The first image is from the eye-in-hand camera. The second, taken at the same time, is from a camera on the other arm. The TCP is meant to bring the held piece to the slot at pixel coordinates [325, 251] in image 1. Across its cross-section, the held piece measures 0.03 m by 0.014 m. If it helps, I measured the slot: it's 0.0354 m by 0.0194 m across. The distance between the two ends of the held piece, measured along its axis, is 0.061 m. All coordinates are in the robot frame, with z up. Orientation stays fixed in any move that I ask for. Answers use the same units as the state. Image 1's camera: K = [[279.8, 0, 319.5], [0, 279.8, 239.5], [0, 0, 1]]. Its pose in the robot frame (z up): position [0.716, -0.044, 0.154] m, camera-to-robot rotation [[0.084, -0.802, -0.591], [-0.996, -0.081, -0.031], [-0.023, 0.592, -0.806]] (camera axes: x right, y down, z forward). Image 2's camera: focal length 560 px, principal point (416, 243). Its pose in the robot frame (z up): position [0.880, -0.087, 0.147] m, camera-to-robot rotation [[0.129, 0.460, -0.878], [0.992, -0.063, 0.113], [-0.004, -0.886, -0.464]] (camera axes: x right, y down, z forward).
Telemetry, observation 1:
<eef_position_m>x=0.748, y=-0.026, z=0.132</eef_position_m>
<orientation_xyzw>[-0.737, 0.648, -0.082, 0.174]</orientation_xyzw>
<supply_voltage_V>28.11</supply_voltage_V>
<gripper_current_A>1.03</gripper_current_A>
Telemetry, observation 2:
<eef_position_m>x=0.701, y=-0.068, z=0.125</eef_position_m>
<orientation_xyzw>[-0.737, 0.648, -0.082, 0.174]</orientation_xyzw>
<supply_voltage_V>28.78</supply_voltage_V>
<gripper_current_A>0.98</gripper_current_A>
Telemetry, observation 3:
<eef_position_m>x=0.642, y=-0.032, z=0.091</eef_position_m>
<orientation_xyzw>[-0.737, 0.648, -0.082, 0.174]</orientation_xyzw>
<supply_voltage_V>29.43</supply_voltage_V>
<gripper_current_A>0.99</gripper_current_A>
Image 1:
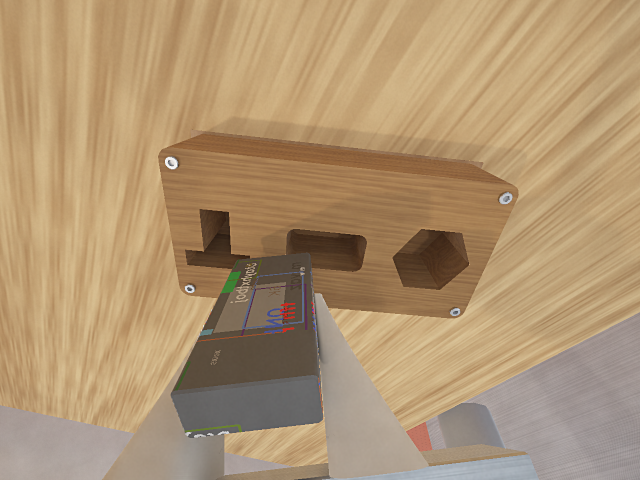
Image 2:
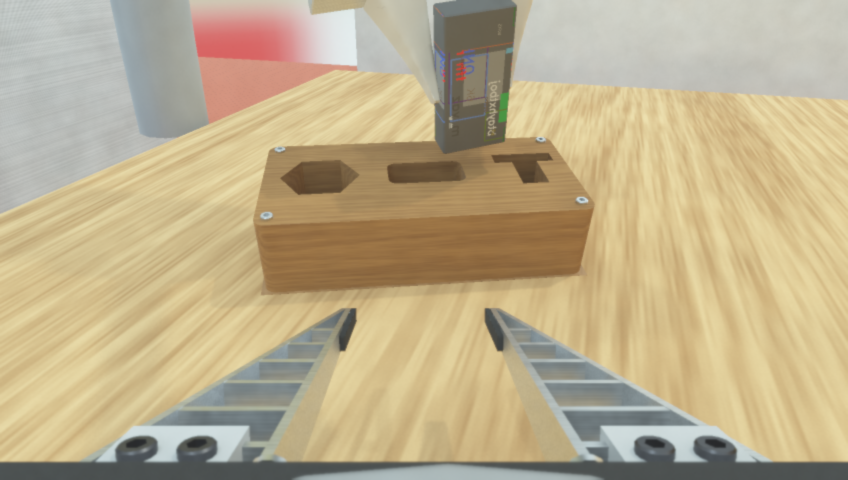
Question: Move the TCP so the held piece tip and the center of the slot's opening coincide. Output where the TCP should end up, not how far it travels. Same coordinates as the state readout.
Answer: x=0.644, y=-0.052, z=0.077
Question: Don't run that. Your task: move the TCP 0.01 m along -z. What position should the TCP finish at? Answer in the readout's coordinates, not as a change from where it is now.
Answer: x=0.642, y=-0.032, z=0.081
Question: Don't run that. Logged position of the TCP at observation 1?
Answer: x=0.748, y=-0.026, z=0.132
